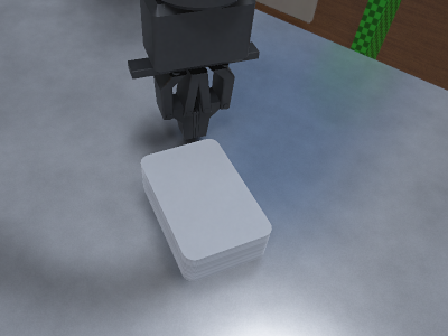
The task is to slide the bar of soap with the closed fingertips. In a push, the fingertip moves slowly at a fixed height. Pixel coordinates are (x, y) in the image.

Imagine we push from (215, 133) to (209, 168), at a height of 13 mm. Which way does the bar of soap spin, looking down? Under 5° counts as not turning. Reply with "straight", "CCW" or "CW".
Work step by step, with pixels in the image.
In the image, it goes mostly down.
The center of mass is at (201, 204).
The push's line passes through the center of mass.
Pushing down, through the center of mass, slides it with almost no turn.
Answer: straight
